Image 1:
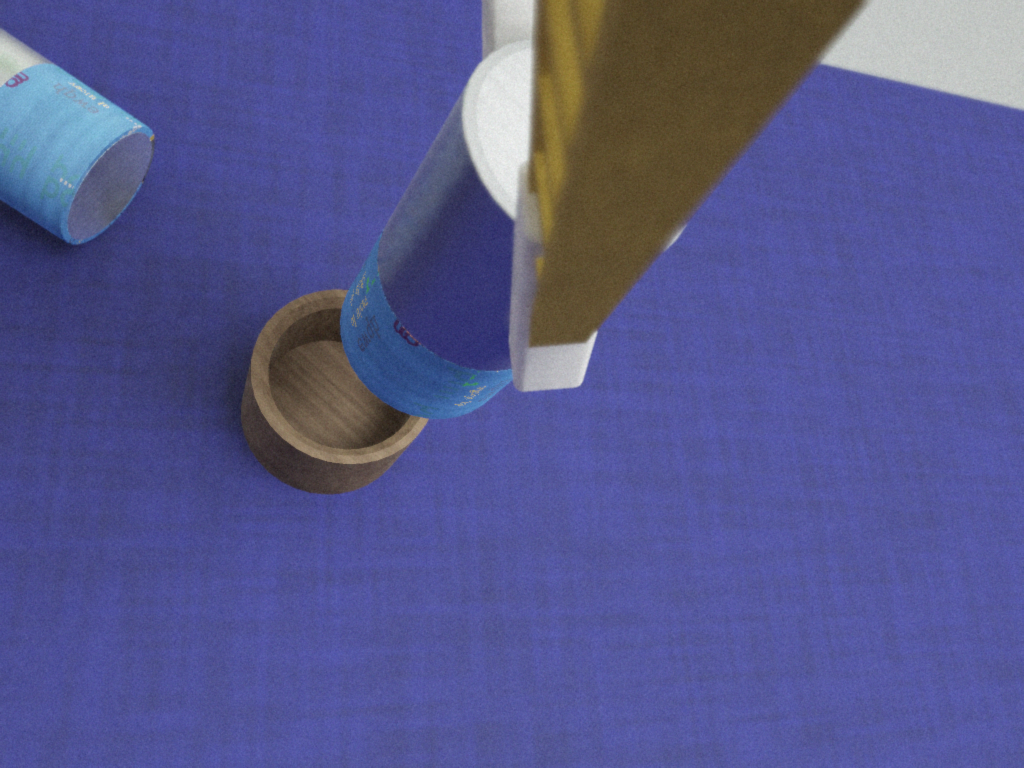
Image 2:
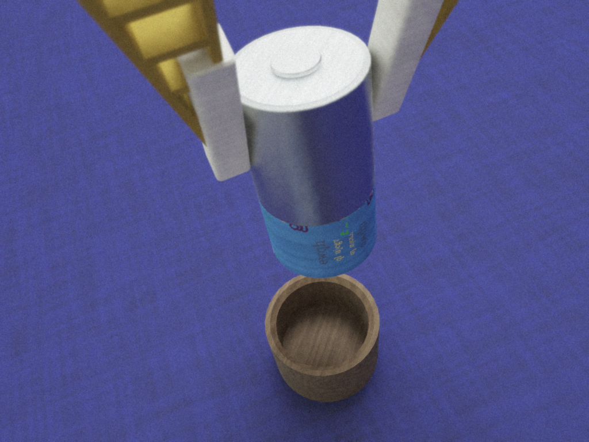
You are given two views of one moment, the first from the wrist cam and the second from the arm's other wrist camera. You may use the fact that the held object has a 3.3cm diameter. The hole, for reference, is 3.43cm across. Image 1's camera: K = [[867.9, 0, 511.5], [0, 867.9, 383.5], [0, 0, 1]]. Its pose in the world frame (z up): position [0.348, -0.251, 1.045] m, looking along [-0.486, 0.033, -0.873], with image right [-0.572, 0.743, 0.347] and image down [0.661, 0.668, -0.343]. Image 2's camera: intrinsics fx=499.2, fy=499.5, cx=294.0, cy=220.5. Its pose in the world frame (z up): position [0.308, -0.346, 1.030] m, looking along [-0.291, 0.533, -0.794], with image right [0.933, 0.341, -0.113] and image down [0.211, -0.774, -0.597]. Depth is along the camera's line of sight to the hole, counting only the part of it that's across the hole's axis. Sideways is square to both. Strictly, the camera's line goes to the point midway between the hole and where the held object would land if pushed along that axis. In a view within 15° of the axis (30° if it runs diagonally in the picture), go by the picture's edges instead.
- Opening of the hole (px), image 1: [347, 373]
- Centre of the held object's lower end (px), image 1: [427, 335]
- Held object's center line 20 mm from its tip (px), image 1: [467, 287]
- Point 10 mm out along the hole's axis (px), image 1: [356, 357]
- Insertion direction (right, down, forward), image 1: [-0.35, 0.34, 0.87]
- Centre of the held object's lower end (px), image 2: [323, 234]
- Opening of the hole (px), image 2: [321, 319]
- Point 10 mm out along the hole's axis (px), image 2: [319, 306]
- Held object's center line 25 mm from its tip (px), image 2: [314, 178]
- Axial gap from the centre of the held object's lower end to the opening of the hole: 40.0 mm
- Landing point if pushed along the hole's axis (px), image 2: [330, 295]
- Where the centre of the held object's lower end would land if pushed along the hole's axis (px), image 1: [381, 404]

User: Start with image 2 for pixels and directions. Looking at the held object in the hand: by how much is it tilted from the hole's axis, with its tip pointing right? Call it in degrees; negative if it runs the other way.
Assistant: +1

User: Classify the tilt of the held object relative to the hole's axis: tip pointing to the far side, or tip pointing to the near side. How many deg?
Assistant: 4° to the near side

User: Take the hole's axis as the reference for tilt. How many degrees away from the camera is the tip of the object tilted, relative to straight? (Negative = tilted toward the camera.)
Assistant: -4°

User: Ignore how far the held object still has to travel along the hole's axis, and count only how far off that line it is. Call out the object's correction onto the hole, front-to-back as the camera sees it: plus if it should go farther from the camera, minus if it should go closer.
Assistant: -9.2 mm

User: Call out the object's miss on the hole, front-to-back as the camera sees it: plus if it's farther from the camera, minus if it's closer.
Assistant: +9.2 mm

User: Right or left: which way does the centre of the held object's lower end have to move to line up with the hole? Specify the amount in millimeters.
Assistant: 4.5 mm left

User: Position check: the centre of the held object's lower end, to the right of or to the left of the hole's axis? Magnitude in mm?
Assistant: 4.5 mm right

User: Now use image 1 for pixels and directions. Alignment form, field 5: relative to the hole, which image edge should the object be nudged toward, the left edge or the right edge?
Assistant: Left edge

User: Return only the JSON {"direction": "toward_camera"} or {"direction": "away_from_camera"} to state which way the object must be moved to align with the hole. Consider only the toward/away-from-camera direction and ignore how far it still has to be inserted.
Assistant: {"direction": "away_from_camera"}

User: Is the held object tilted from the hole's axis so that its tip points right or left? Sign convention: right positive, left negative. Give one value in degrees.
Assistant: -3

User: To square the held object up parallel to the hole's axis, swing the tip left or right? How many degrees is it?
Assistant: 3° right
